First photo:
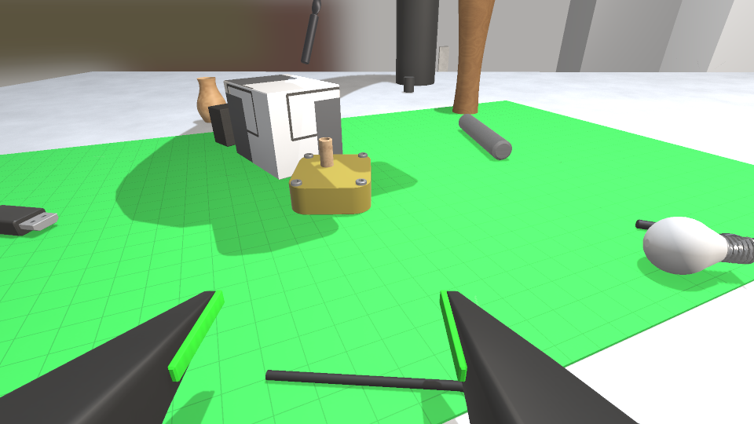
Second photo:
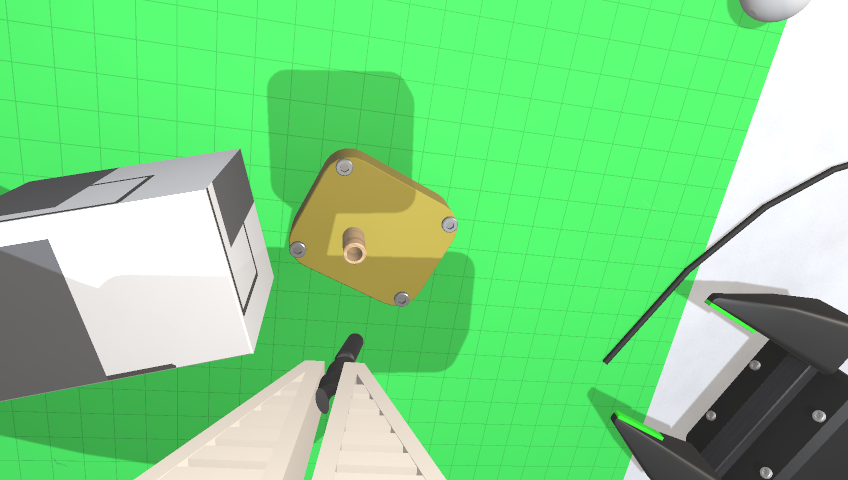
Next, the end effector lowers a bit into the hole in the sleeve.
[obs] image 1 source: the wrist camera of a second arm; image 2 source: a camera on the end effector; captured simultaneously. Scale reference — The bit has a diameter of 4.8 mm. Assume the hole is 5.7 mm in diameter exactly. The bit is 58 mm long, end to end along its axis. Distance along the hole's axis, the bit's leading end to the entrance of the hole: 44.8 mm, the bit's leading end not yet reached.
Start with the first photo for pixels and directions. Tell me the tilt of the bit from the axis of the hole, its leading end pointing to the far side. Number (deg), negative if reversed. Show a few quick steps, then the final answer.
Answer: If it were straight, the bit would be seen about 84° from end-on
It's seen about 99° from end-on
Its rear end leans 99 - 84 = 15° to the far side, so its leading end points to the near side
So: -15

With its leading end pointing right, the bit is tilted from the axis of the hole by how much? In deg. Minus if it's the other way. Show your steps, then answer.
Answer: Leading end at (304, 63)
30 mm back along its center line: (316, 7)
If it were straight, that would be at (299, 2)
The difference has a component of 16.6 px right
At about 1.88 px/mm, that's 16.6 / 1.88 = 8.8 mm
Its rear end leans asin(8.8 / 30) = 17° that way, so its leading end points left
So: -17

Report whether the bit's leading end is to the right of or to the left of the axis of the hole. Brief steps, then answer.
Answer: Leading end at (304, 63), hole at (325, 139)
Gap along the axis ≈ 44.8 mm
Pushed straight in, it lands at (311, 140)
Its miss has a component of 13.5 px left
Scale that way ≈ 1.62 px/mm
Offset = 13.5 / 1.62 = 8.3 mm
So: left

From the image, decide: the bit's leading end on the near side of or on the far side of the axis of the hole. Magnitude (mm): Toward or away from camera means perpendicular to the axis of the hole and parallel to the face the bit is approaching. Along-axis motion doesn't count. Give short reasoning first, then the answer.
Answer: The first photo: leading end at (304, 63), hole at (325, 139)
The second photo: leading end at (355, 341), hole at (354, 254)
Let g be the gap along the axis, d the offset away from the first photo's camera, and s the offset to the right in the first photo
s ≈ -8.4 mm
In the first photo it looks 42.4 mm out along the axis: 0.96 g + 0.28 d + 0.01 s = 42.4
In the second photo it looks -1.6 mm across the axis (right is positive): -0.91 d + 0.41 s = -1.6
Solving: g = 44.8 mm, d = -2.0 mm
So: near side, 2.0 mm
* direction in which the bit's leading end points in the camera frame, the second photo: [-0.02, 0.01, 1.00]
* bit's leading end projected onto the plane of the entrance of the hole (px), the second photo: (351, 275)

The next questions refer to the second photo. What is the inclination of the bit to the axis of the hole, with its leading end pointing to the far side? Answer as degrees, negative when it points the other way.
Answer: 22

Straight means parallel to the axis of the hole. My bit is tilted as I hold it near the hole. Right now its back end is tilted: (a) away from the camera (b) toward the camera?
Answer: b
